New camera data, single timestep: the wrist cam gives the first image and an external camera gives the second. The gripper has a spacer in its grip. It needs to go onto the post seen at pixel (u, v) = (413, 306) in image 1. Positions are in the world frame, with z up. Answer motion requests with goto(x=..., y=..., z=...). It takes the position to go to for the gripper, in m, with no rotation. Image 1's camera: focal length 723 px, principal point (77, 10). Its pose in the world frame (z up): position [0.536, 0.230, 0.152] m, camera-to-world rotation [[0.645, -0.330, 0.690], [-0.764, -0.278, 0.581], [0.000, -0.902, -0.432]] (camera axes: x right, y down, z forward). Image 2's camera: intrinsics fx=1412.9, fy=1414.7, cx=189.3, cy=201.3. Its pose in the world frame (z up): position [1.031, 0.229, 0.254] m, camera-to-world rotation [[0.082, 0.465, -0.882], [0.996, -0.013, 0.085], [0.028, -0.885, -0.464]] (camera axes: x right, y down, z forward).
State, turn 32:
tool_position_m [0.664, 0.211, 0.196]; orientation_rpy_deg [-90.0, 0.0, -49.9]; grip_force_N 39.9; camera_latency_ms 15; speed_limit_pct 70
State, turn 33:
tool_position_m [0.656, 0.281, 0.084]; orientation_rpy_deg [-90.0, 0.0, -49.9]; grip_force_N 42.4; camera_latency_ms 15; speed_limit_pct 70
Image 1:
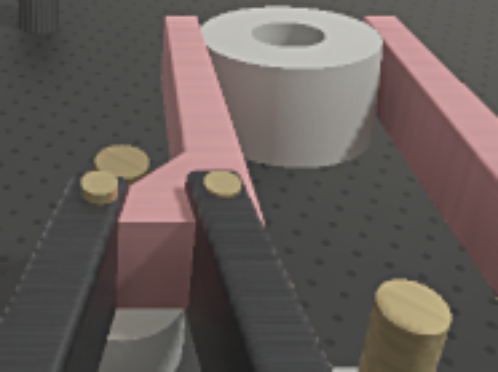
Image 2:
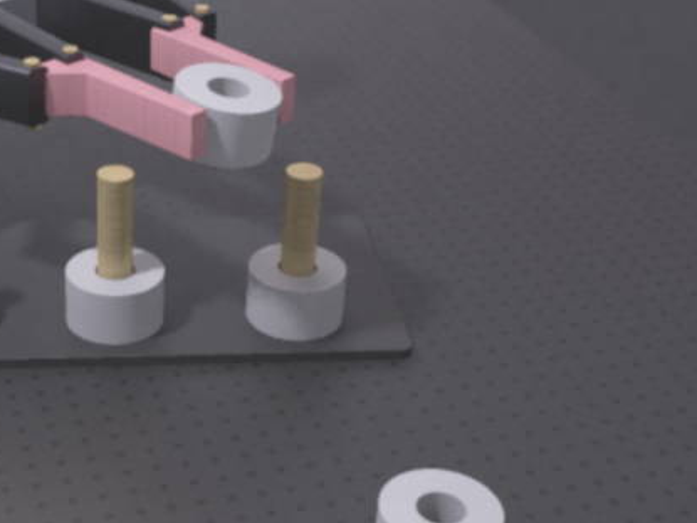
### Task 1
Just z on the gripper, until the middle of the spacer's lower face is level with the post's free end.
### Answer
goto(x=0.656, y=0.281, z=0.068)
